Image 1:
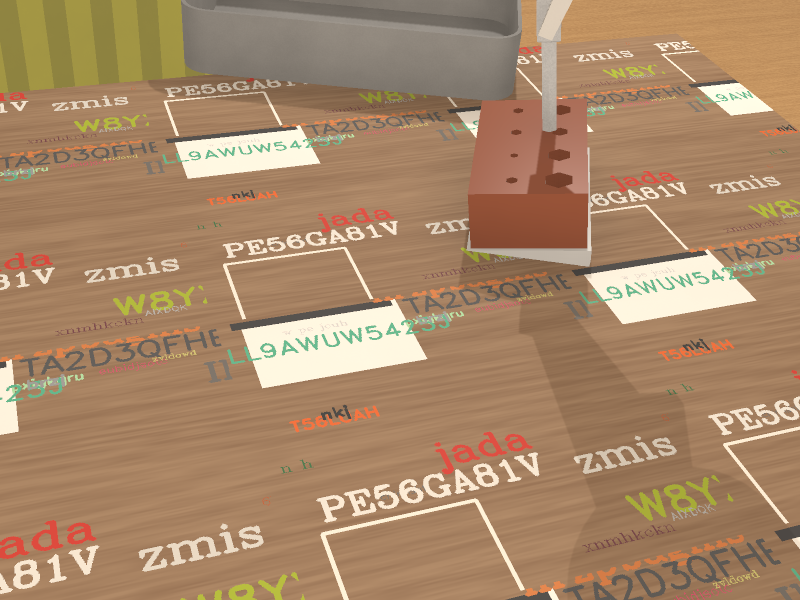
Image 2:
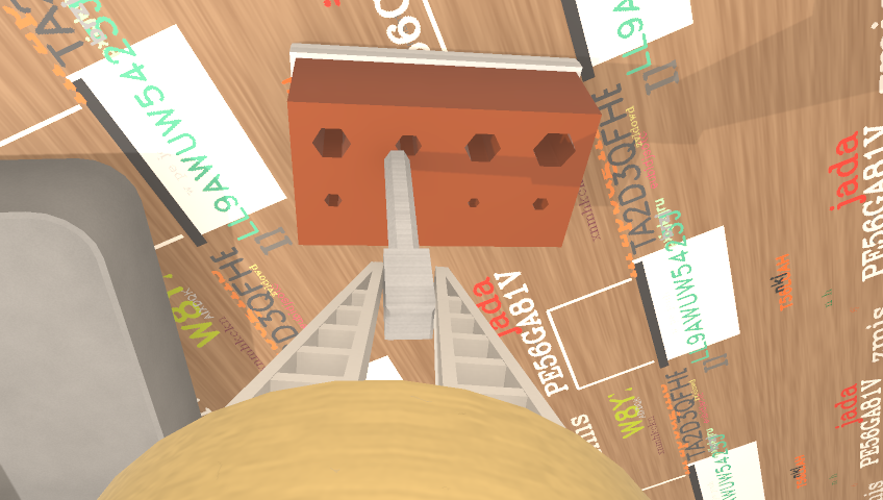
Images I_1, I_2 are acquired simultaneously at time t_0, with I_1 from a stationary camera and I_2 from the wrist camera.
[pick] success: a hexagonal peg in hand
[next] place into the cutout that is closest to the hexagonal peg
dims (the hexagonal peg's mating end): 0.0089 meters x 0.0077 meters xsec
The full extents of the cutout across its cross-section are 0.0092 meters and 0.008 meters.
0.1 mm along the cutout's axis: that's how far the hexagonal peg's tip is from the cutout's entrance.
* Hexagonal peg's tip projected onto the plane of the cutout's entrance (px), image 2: (396, 159)
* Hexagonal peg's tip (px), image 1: (549, 128)

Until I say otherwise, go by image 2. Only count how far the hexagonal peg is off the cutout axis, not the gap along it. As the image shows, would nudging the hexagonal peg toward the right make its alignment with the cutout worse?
No
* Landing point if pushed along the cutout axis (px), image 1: (549, 128)
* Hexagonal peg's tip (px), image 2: (396, 160)
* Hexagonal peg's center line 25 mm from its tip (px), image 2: (400, 203)
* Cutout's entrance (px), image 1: (559, 131)
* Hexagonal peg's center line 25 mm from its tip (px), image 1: (549, 86)
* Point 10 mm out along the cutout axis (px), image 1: (560, 115)

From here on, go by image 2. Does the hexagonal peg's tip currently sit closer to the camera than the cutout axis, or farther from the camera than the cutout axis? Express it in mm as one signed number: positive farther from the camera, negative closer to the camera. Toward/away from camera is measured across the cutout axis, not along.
5.2

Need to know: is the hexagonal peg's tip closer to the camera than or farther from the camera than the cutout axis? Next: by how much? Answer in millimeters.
5.2 mm farther
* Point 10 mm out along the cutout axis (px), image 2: (410, 161)
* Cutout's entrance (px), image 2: (408, 145)

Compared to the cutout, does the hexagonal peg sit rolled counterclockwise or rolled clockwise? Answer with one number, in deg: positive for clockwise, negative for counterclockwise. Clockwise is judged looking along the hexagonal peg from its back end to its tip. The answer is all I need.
0

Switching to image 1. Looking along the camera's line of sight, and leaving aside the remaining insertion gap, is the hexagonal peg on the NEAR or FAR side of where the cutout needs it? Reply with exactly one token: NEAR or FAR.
FAR
